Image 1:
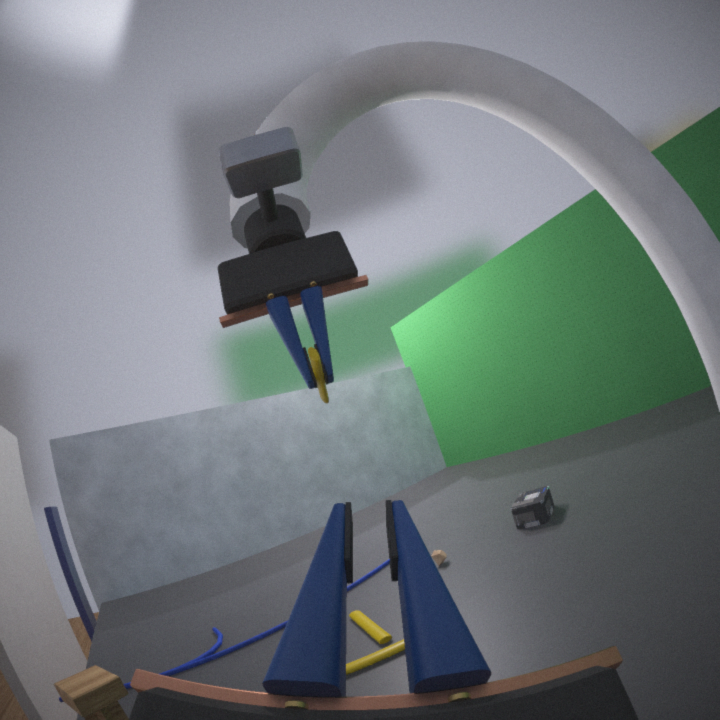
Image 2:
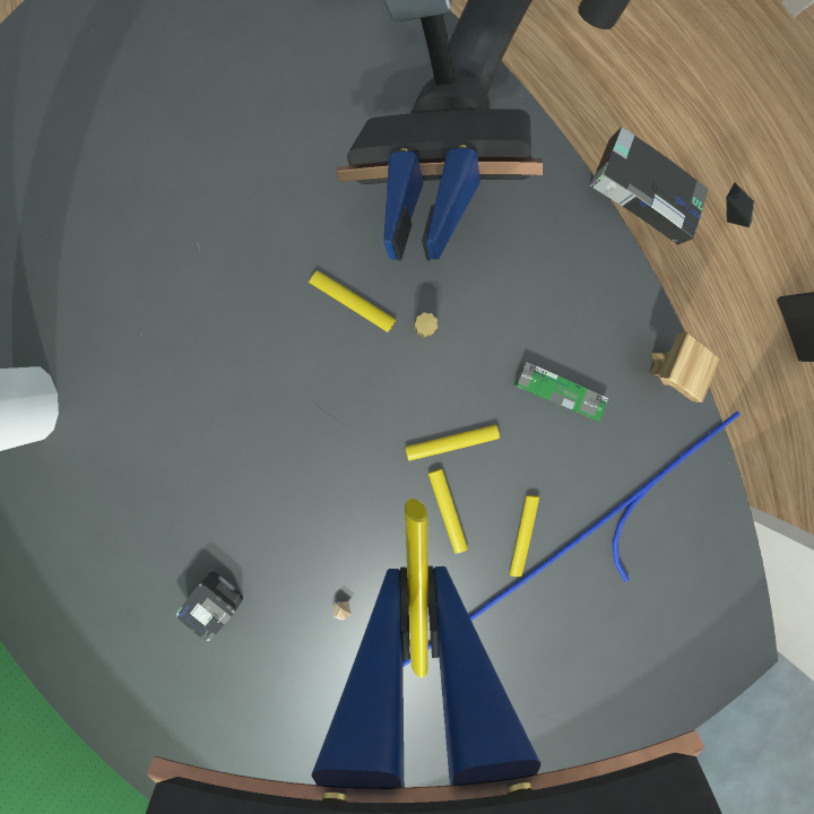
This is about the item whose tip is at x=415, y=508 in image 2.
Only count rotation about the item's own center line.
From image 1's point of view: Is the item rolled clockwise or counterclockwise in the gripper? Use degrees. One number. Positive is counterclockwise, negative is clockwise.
11

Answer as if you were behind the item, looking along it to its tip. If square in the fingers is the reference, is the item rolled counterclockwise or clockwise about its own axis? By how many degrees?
Clockwise, 11°

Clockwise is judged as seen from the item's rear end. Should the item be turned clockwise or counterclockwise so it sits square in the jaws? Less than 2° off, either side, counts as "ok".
Counterclockwise
